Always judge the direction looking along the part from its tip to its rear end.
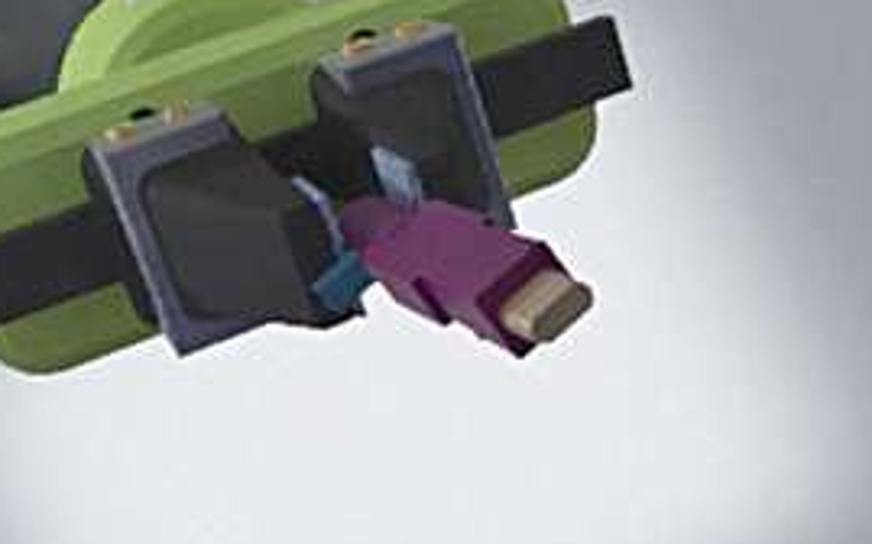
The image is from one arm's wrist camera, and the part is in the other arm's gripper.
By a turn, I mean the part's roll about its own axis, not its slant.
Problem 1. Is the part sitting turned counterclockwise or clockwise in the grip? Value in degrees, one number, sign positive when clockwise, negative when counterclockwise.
-19.0
